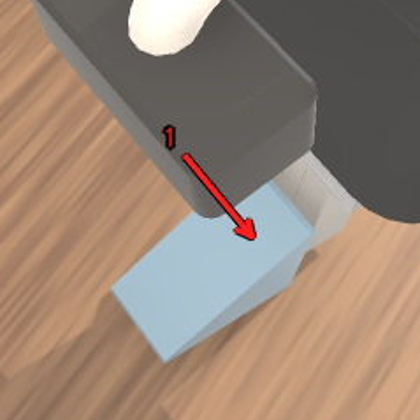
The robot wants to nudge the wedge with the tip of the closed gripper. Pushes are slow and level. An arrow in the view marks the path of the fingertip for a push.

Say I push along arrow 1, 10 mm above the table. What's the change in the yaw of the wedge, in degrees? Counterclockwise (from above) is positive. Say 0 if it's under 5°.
-28
